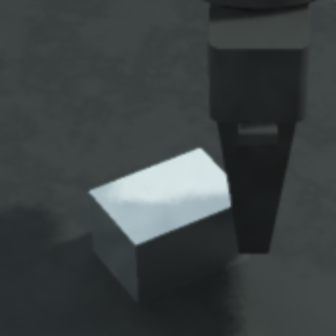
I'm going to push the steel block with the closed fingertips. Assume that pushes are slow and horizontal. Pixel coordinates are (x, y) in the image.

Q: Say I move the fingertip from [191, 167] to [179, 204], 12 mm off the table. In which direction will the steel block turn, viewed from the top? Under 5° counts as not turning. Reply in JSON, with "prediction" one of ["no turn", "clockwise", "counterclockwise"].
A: {"prediction": "clockwise"}
